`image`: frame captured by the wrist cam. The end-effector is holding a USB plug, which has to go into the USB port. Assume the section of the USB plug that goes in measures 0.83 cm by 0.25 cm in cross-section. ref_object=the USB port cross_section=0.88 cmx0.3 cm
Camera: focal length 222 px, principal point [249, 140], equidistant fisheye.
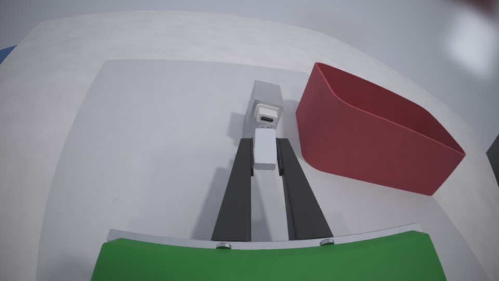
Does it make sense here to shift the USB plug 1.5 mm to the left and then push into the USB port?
Not yet. That move goes the wrong way. Turn the USB plug 13.6 degrees clockwise, as seen from its tail end. Move the USB plug 1.5 mm to the right. Then guide it straight in.
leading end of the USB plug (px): [265, 126]
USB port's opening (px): [267, 119]
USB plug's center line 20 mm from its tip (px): [265, 144]
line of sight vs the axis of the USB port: 31.9 degrees
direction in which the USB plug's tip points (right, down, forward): [0.06, -0.59, 0.81]
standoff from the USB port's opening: 8.7 mm
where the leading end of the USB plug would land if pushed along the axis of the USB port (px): [264, 119]
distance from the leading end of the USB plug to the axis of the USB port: 1.6 mm
